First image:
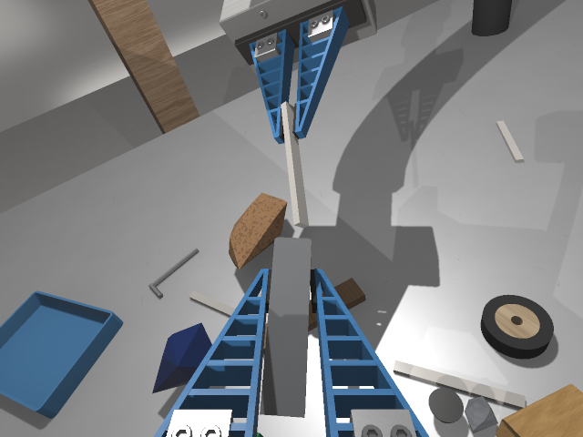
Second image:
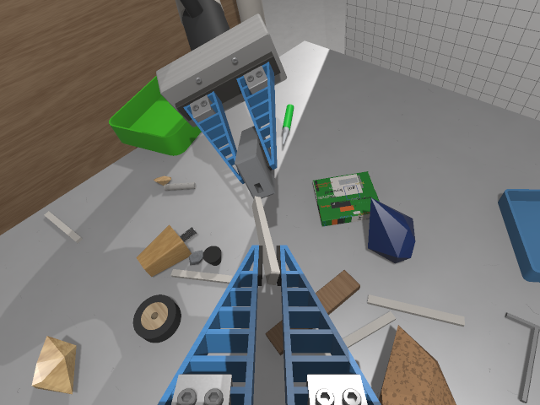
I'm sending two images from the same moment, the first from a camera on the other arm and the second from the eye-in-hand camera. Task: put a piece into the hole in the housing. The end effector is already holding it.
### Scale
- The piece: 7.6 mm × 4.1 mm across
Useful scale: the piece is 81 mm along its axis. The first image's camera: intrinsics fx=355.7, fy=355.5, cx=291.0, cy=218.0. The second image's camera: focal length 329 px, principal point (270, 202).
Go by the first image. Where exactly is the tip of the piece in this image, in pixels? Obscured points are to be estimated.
(301, 225)
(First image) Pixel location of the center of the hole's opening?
(296, 254)
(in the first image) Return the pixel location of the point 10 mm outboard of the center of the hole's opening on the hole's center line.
(297, 235)
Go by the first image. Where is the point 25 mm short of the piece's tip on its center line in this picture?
(296, 184)
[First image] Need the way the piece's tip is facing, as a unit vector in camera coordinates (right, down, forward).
[0.10, 0.91, -0.40]
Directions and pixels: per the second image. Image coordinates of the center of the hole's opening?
(258, 188)
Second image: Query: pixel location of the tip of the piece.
(256, 201)
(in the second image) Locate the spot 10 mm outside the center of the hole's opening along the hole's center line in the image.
(258, 195)
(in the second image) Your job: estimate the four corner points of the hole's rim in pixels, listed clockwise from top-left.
(253, 185), (259, 182), (263, 191), (258, 193)
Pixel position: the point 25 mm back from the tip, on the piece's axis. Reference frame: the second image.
(260, 219)
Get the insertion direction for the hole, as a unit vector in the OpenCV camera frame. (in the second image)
[0.00, -0.51, 0.86]
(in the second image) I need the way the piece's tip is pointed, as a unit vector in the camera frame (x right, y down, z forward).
[-0.14, -0.43, 0.89]
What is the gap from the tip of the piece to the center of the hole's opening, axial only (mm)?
16.4
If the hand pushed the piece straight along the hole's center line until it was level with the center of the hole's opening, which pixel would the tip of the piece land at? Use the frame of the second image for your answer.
(257, 190)
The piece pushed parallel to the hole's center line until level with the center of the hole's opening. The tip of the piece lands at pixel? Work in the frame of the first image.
(299, 254)
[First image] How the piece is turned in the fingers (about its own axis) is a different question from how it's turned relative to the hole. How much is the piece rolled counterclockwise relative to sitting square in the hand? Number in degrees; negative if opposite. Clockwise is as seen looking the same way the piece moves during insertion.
-15.4
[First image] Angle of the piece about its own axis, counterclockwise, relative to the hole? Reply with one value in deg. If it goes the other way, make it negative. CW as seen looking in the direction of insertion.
-39.3
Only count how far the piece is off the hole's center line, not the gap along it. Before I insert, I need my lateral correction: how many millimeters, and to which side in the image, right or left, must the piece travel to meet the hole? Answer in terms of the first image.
1.9 mm, left
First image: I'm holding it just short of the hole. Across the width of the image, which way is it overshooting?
To the right.
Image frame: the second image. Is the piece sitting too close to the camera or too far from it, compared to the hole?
Too far
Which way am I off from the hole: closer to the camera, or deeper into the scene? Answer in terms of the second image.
Deeper into the scene.
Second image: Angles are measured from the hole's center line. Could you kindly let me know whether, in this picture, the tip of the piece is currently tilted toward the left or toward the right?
The tip is tilted toward the left.
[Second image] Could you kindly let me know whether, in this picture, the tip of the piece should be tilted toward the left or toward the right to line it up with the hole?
The tip should be tilted toward the right.
